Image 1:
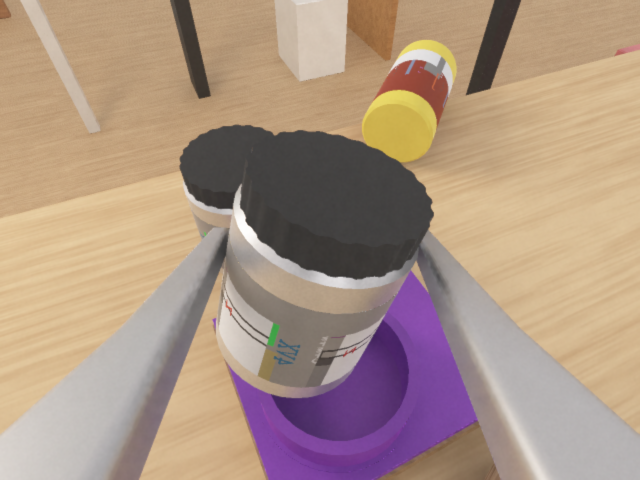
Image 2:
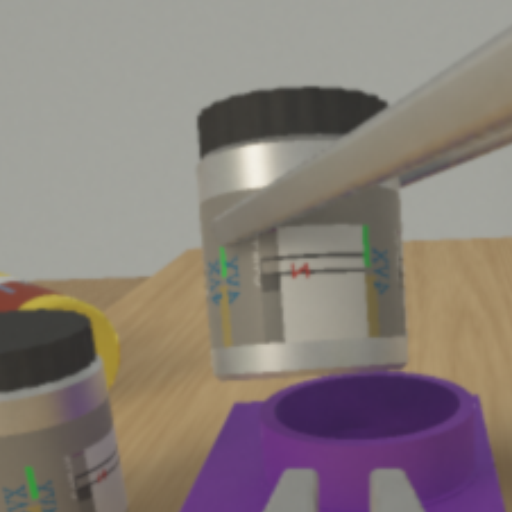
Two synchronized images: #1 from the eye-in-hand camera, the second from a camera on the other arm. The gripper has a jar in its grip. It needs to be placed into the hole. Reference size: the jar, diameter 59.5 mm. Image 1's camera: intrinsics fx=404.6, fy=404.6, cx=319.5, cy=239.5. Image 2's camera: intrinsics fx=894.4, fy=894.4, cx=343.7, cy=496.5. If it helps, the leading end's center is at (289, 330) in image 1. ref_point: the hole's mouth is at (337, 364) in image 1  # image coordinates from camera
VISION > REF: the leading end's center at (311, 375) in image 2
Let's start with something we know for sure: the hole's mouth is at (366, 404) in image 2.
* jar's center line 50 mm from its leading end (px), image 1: (320, 242)
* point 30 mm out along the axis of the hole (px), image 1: (340, 331)
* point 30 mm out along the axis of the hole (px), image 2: (362, 313)
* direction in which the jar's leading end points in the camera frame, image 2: [0.06, 0.99, 0.15]
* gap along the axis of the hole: 15.2 mm
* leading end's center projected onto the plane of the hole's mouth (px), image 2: (314, 421)
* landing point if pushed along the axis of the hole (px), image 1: (291, 347)

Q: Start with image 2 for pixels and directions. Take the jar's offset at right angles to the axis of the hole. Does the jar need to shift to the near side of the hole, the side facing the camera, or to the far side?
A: far

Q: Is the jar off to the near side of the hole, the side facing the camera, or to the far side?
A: near

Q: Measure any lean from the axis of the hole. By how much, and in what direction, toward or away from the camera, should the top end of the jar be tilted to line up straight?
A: 17° toward the camera

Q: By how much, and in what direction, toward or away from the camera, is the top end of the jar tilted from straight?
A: 17° away from the camera

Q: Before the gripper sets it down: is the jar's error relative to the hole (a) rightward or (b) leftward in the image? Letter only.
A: b
